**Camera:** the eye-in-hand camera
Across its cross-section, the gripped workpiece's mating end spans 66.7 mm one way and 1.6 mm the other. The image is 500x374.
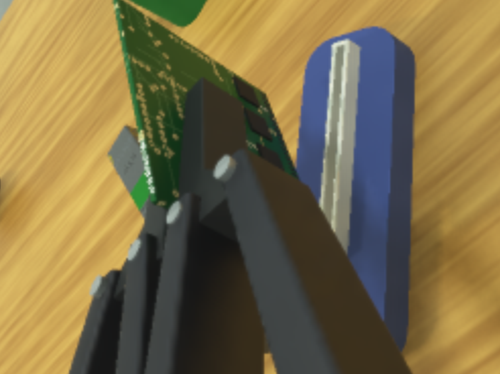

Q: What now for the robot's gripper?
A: Tilt the gripped workpiece's rear end 5° toward the bottom of the picture and 4° away from the viewer, pivoting on its leading end. Turn it 31° clockwise, as seen from its rear end. Move the gripped workpiece 13.1 mm toward the top of the picture and 1.8 mm toward the viewer. Then push it straight in.
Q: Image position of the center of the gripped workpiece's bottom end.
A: [294, 171]
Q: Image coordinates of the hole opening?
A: [332, 142]
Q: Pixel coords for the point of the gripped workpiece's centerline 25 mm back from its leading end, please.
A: [244, 144]
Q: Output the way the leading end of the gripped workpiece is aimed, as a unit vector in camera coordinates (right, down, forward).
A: [0.65, 0.37, 0.66]
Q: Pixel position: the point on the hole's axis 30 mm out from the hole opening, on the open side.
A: [268, 112]
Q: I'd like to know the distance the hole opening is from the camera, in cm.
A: 19.1 cm
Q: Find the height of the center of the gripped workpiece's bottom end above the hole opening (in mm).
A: 8.8
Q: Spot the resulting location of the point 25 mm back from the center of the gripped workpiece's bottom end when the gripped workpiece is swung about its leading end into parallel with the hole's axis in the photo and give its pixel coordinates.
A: [237, 149]
